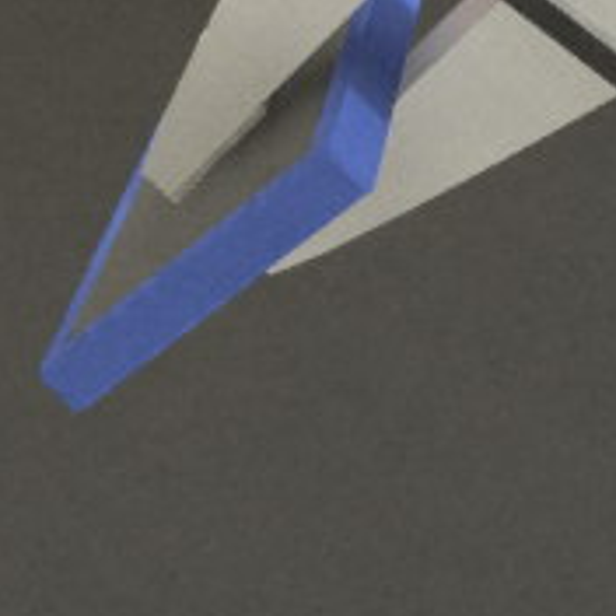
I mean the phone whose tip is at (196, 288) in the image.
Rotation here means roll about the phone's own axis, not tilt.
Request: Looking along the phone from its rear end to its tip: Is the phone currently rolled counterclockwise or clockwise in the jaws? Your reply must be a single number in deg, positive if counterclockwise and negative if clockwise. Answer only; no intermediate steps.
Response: +6
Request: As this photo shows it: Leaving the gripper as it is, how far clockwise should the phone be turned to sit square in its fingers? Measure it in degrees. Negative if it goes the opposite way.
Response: -6
